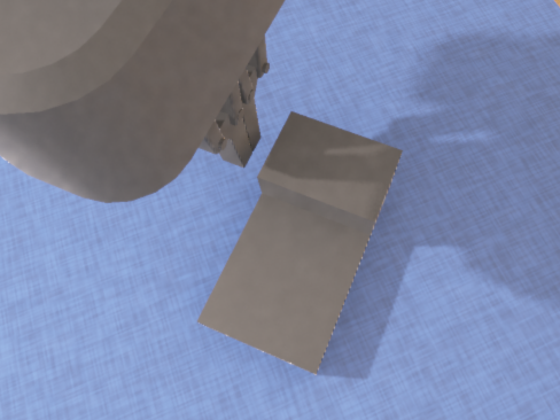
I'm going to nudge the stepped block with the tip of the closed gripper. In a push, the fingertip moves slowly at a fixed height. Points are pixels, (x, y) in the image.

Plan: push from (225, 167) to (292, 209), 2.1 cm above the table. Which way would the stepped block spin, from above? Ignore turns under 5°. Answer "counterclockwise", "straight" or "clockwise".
straight
